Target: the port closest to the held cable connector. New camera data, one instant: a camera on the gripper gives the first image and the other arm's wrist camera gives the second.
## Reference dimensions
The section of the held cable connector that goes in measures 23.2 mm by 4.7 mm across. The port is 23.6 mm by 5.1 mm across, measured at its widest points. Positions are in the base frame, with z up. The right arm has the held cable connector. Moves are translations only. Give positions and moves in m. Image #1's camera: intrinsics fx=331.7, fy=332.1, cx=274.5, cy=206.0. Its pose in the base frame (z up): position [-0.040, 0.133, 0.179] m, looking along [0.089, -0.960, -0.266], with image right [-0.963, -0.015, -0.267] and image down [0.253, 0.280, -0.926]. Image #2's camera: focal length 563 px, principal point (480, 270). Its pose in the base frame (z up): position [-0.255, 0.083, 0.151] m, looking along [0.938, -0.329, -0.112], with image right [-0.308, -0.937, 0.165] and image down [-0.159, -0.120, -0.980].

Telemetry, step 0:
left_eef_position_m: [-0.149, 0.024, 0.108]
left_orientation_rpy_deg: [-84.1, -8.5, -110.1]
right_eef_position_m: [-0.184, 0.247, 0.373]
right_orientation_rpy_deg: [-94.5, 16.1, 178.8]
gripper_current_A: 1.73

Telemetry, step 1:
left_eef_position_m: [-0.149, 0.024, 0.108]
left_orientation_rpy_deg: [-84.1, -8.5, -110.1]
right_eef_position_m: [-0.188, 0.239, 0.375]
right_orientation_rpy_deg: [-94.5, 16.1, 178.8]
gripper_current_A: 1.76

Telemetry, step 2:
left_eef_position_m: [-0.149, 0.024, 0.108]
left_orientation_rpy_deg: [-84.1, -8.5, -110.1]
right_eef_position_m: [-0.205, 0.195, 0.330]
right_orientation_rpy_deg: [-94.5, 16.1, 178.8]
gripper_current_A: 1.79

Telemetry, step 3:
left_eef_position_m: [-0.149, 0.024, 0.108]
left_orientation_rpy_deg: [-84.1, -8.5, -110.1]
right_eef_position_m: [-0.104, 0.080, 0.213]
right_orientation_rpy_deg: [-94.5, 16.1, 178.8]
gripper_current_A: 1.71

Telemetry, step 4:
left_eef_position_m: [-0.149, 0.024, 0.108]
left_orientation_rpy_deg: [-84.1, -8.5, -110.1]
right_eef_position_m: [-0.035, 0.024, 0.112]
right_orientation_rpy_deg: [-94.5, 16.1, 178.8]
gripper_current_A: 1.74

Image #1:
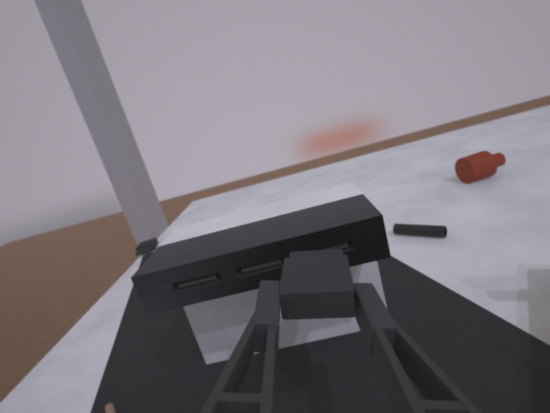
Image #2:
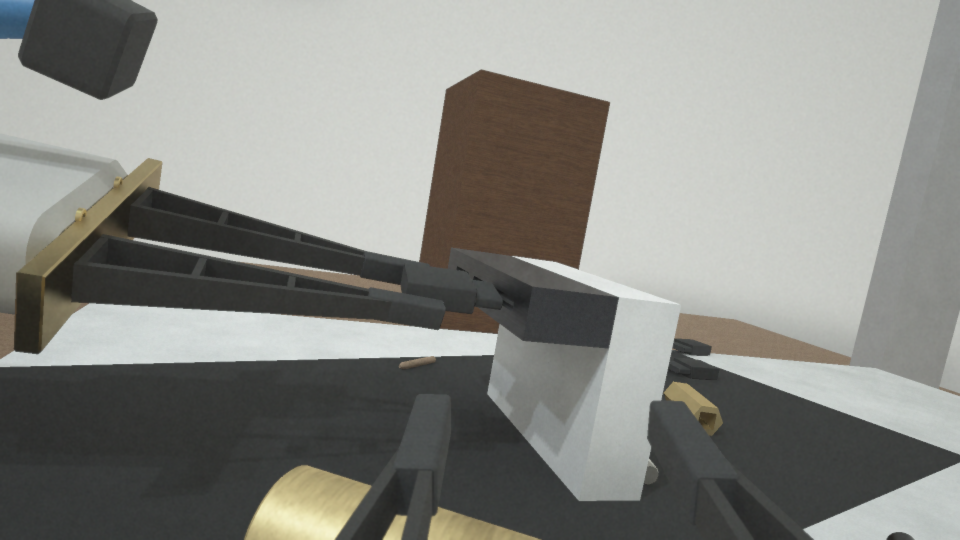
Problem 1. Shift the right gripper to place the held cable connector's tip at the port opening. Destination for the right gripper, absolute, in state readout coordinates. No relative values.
[-0.040, 0.023, 0.112]
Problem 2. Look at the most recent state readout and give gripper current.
1.74 A
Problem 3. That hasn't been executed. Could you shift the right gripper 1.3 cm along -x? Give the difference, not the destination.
[-0.013, 0.000, 0.000]
